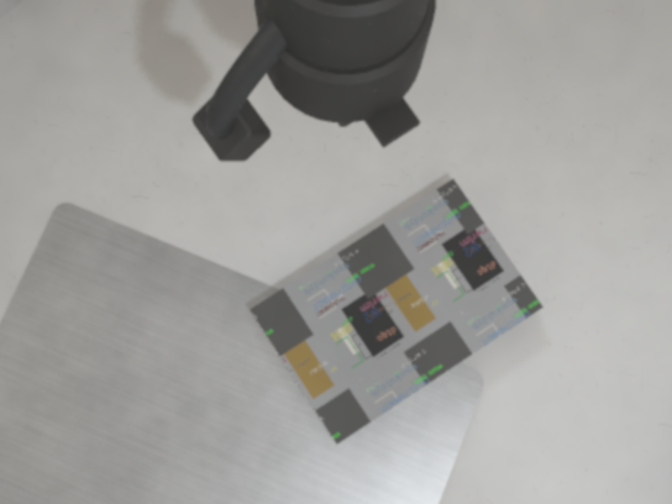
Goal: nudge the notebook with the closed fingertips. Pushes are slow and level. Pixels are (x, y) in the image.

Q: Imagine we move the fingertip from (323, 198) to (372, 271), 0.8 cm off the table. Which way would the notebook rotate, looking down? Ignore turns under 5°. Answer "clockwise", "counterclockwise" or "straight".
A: straight
